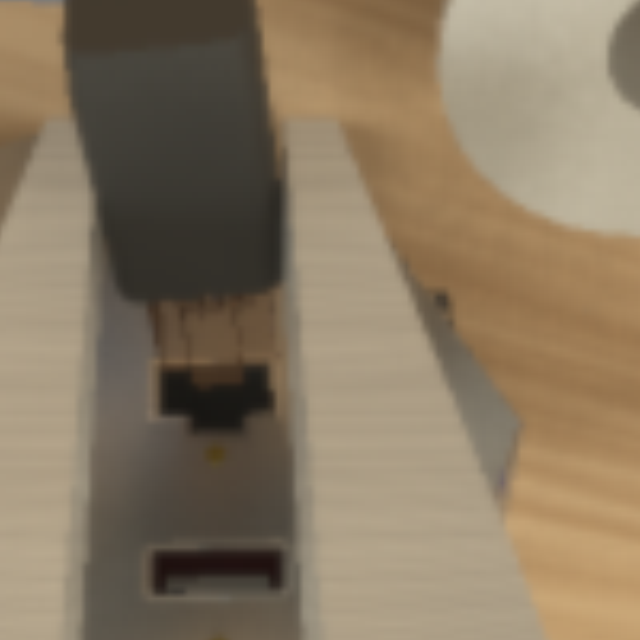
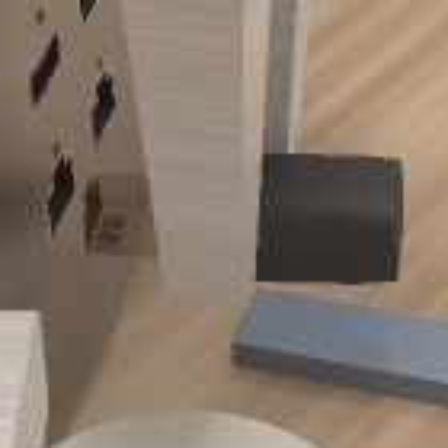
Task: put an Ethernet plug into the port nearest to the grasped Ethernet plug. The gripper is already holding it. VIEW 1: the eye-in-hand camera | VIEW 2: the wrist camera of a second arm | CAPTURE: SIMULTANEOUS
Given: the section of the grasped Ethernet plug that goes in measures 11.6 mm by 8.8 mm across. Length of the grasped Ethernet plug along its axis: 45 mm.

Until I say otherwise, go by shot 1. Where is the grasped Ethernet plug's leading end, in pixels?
[218, 342]
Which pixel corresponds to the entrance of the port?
[214, 389]
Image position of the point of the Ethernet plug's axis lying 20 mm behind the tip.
[194, 209]
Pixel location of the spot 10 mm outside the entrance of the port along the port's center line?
[210, 324]
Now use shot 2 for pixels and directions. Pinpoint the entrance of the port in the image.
[61, 196]
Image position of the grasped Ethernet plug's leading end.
[92, 214]
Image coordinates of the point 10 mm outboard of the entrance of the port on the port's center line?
[126, 203]
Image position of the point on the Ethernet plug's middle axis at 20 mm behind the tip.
[225, 216]
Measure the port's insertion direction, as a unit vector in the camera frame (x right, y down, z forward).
[-0.98, -0.12, 0.17]
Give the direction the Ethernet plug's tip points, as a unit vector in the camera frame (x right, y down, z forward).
[-0.99, -0.03, 0.15]
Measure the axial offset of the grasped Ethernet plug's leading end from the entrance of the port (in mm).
4.8
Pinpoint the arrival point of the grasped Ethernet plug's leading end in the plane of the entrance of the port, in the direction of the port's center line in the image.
[61, 210]
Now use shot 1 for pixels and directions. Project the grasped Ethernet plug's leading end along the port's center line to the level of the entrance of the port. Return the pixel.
[220, 372]
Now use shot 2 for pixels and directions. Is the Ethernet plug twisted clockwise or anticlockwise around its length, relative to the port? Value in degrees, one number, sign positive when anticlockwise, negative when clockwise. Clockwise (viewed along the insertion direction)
0
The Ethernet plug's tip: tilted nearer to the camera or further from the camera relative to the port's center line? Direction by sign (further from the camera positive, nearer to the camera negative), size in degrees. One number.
-1
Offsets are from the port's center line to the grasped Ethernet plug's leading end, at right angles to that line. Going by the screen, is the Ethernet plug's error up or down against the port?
The error is down on the screen.
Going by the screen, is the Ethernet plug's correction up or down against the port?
The correction is up on the screen.
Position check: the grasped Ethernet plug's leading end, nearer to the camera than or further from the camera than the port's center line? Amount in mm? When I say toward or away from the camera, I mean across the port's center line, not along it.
0.9 mm further
